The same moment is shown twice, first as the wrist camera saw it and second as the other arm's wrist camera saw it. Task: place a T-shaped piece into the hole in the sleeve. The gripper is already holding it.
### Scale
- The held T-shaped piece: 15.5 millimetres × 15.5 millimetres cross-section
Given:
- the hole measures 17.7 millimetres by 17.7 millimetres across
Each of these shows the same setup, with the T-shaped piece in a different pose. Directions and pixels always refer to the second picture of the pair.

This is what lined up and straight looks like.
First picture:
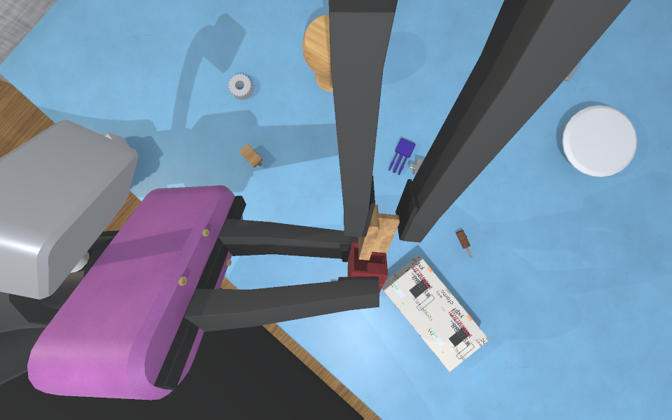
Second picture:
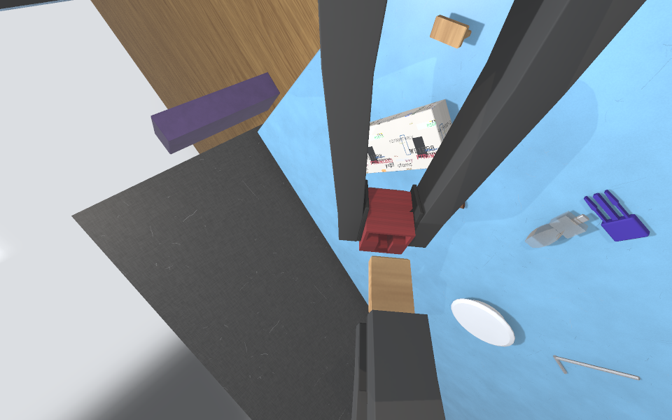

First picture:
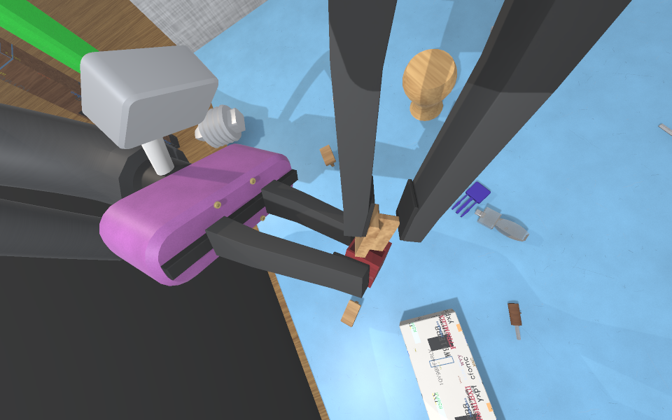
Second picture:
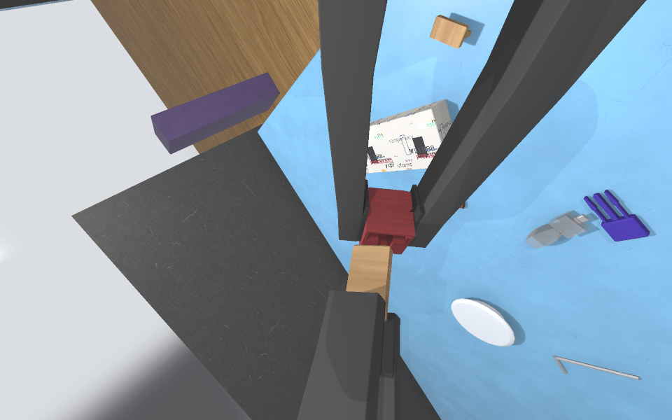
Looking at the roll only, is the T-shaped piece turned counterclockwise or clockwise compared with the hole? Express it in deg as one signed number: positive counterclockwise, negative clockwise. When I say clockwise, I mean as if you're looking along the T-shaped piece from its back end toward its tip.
27

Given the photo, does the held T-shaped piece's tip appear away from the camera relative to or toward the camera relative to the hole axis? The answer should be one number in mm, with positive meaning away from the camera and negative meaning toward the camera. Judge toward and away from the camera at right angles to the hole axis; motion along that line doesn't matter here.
-1

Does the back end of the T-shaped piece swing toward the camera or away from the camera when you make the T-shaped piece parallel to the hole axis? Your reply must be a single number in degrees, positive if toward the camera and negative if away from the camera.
5
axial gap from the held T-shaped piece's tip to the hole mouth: 4 mm

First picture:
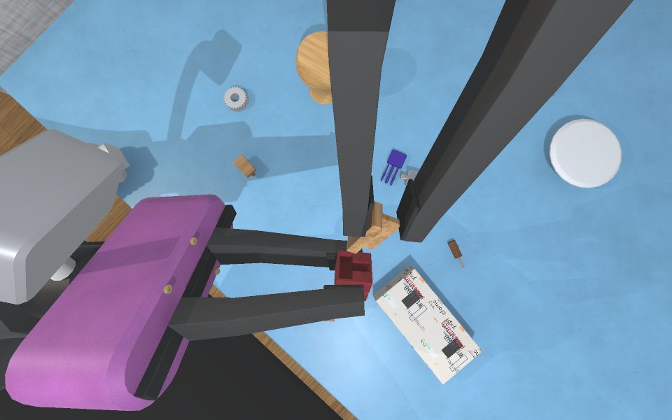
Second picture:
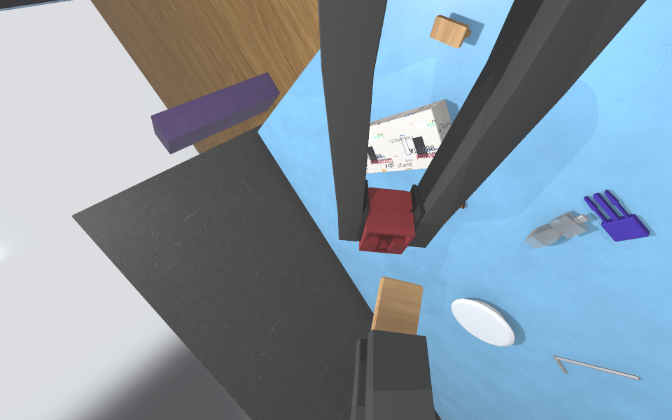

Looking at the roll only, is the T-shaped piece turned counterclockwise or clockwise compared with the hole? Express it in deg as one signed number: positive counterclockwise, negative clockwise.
-2

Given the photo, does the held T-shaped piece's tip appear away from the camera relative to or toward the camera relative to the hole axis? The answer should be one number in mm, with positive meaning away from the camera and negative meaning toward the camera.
2

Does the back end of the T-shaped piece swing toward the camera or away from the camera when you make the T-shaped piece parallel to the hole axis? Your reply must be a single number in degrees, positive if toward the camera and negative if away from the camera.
16
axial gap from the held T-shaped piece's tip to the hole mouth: 16 mm
